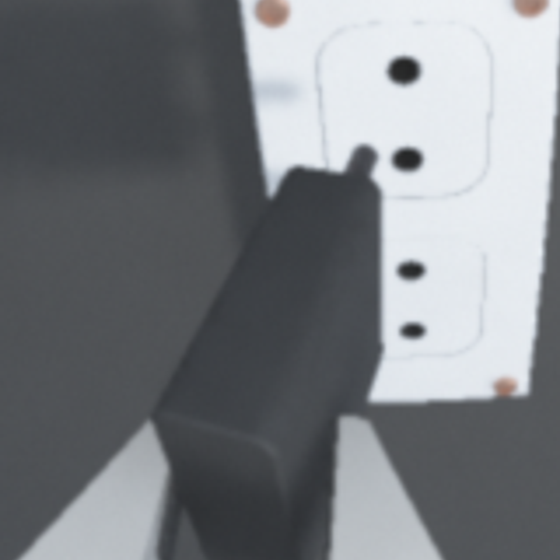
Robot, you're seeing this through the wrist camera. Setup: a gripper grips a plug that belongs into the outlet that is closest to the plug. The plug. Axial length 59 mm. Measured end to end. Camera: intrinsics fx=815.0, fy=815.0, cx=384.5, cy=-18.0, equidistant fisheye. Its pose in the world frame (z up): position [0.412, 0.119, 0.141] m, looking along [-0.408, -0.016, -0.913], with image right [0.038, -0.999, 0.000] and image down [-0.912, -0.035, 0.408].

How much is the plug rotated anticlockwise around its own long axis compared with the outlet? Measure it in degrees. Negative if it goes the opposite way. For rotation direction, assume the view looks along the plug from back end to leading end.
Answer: -2
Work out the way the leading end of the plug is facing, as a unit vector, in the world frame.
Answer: [0.03, -0.23, -0.97]
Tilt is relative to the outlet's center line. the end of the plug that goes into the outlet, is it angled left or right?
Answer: right
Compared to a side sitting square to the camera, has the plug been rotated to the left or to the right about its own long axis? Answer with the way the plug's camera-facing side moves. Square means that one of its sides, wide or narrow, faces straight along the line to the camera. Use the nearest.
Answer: Left
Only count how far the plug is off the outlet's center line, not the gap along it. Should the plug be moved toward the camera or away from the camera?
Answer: toward the camera
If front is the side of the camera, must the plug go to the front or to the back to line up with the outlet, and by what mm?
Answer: To the front, 3.6 mm.
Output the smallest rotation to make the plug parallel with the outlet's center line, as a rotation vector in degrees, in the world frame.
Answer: [14, 2, 0]
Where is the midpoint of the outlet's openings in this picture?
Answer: (405, 117)
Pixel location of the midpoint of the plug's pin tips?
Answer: (367, 199)
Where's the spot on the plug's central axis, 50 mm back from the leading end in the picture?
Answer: (260, 457)
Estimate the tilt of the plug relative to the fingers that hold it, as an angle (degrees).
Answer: 14°
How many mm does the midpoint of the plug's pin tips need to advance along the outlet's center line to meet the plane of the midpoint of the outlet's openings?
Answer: 18.7 mm
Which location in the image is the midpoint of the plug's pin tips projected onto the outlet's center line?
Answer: (408, 181)
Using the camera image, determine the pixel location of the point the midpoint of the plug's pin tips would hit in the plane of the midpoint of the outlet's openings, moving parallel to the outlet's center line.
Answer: (369, 133)
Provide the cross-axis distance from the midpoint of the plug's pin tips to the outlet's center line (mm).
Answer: 7.4 mm
